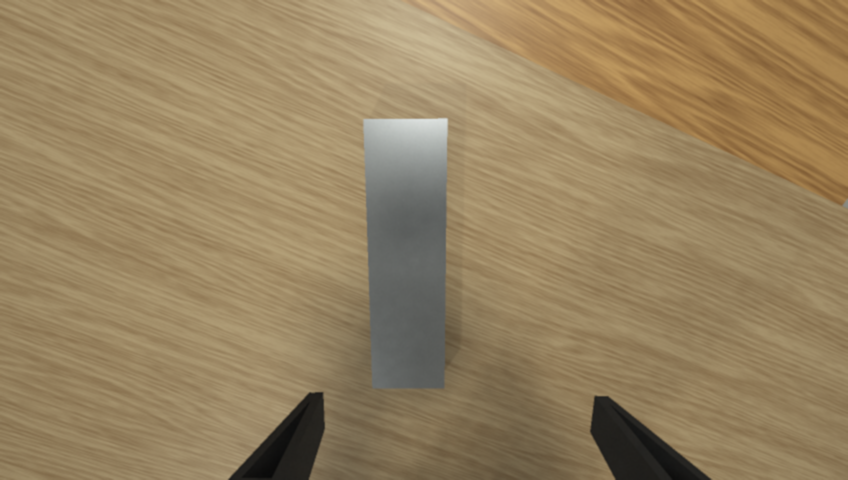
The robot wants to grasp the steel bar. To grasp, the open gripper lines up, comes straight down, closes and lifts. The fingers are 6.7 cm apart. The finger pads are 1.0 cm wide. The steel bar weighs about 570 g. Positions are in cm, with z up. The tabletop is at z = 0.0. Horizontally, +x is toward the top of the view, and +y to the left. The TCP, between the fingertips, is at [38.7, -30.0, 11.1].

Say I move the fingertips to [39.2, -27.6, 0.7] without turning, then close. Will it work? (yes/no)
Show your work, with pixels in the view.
Open fingertips: [326, 269] and [460, 271]
Their height above the table: 0.7 cm
Way in: clear.
The fingers overlap it by 0.8 cm from their tips.
Width at the pads: 3.7 cm
Once gripped, the pads press on it head-on.
Weight: about 570 g
Center of mass: [407, 259], 0.6 cm horizontally from the middle of where it's gripped
The pads can hold that.
Answer: yes

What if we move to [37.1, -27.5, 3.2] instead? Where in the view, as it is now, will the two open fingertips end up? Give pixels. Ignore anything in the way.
[312, 331] and [461, 333]

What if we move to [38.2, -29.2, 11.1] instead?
[292, 428] and [557, 431]

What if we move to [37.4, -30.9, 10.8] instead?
[366, 447] and [618, 450]
